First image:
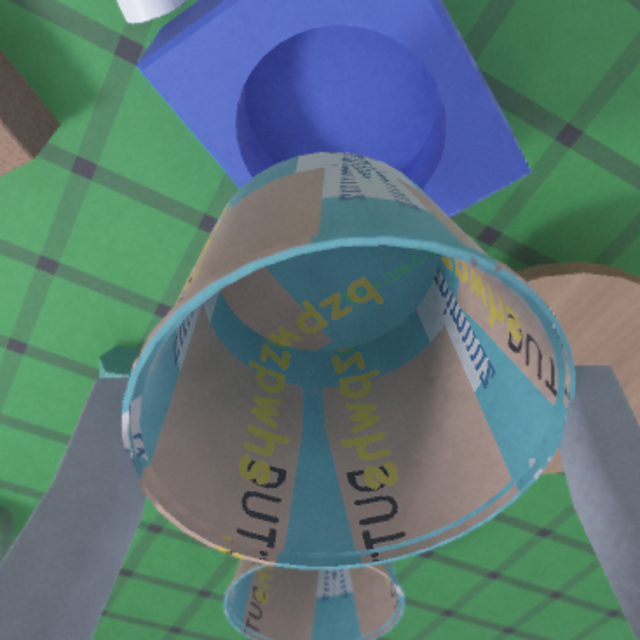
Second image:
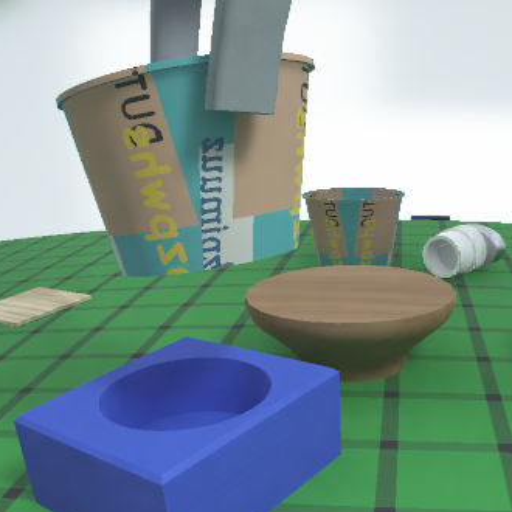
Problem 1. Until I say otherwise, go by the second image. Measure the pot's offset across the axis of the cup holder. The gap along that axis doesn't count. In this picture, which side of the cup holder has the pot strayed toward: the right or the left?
It has strayed toward the right.
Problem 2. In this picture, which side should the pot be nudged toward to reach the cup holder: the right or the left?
It should be nudged toward the left.
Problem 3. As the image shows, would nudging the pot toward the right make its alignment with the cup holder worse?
Yes
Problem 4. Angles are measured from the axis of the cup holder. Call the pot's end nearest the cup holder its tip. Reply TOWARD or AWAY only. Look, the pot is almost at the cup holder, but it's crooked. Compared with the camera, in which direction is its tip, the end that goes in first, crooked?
TOWARD
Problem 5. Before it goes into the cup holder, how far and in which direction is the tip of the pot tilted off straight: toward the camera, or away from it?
5° toward the camera
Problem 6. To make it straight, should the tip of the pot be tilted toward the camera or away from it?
The tip should be tilted 5° away from the camera.
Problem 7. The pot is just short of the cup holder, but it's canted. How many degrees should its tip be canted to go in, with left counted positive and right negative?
+3°
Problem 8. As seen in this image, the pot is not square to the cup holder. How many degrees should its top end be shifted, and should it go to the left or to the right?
3 degrees, to the right
